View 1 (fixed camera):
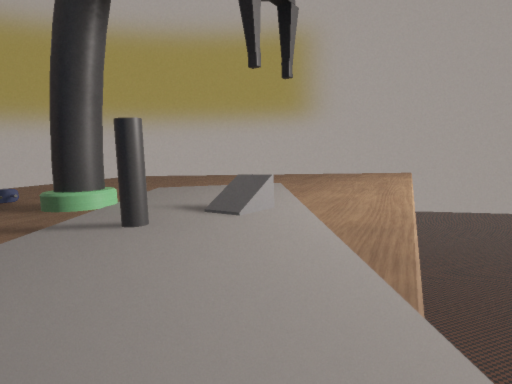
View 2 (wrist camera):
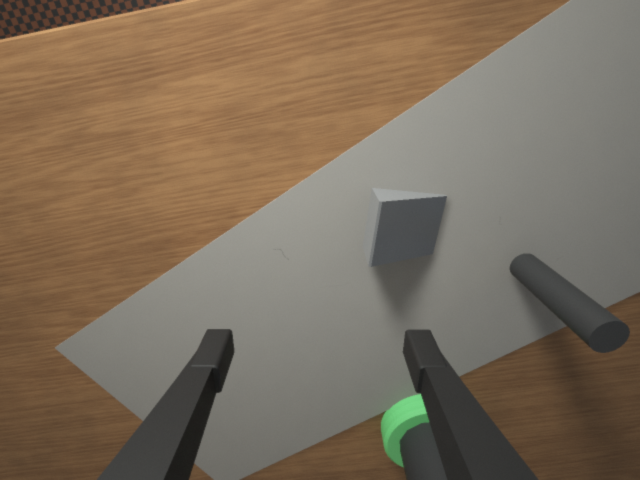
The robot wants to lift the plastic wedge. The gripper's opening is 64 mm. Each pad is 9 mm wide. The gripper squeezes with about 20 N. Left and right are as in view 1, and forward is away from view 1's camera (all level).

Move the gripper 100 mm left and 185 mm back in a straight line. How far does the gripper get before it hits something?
All the way
